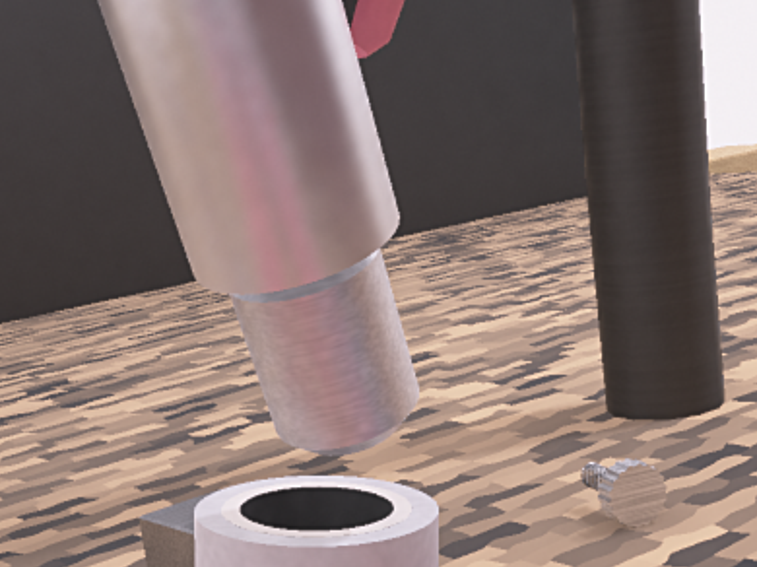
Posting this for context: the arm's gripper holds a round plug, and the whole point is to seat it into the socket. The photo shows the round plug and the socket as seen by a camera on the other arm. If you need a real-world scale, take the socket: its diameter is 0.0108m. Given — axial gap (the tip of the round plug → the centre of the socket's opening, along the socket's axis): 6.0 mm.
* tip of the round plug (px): [352, 426]
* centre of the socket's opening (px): [316, 508]
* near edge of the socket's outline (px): [315, 531]
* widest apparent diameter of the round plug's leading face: 103 px
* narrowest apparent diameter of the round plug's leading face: 51 px
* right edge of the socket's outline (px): [394, 507]
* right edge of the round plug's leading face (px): [402, 414]
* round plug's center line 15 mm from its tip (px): [291, 228]
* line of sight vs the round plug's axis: 60°
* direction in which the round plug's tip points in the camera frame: [0.25, 0.85, 0.45]
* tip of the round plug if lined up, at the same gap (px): [316, 423]
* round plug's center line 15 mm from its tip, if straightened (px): [352, 205]
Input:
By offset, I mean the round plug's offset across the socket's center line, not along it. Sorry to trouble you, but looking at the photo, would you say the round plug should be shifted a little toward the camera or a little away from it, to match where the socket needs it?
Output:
away
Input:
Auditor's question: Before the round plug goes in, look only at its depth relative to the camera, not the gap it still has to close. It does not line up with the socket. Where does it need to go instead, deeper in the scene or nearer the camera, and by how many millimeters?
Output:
Deeper in the scene, 1 mm
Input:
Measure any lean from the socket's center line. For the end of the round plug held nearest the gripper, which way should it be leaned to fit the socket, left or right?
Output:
right
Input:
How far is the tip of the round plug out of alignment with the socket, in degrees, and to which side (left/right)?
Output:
15 degrees, right
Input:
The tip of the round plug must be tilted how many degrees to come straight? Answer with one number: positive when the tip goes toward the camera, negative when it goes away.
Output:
+17°
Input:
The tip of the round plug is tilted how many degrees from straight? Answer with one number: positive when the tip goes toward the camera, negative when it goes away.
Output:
-17°
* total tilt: 23°
